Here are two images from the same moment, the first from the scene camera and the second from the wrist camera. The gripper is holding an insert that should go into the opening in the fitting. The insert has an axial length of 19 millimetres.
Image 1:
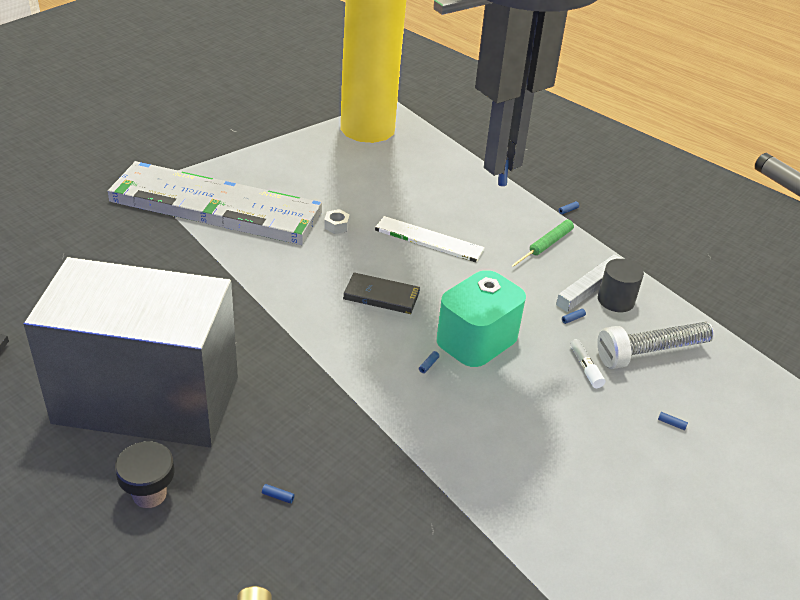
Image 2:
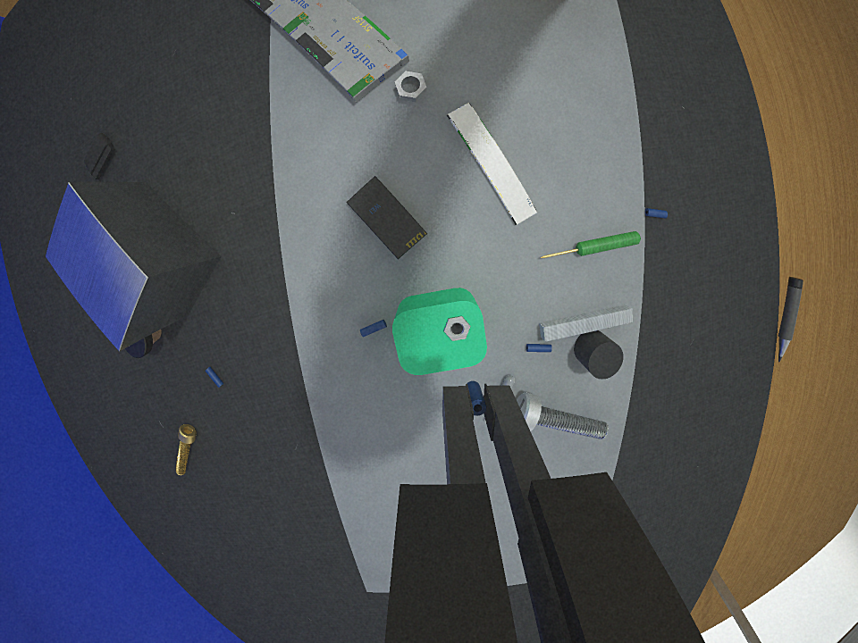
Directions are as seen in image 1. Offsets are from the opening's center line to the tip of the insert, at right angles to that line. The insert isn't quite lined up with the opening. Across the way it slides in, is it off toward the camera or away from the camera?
away
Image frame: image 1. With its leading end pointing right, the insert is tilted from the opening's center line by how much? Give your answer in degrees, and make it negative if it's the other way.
5
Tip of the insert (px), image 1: [502, 184]
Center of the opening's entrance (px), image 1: [489, 284]
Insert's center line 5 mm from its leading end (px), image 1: [502, 177]
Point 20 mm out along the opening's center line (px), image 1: [492, 263]
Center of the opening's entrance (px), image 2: [457, 329]
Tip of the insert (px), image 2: [472, 388]
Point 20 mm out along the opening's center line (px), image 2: [459, 340]
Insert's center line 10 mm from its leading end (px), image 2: [475, 397]
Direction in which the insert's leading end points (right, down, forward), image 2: [0.02, -0.19, 0.98]
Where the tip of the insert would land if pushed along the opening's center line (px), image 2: [457, 324]
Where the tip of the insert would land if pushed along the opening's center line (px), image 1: [486, 282]
